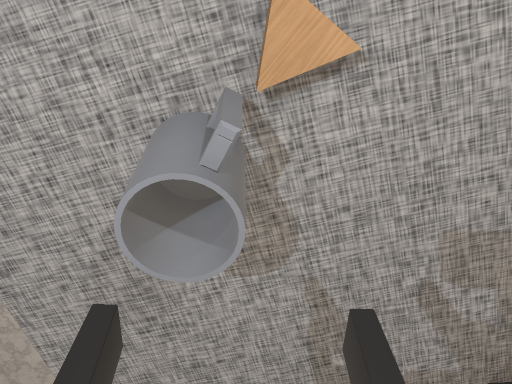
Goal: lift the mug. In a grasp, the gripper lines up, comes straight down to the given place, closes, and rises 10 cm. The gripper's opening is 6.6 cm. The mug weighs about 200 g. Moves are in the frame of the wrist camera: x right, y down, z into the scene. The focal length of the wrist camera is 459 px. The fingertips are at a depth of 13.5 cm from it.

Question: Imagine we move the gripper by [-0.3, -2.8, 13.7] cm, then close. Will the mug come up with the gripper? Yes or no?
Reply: Yes
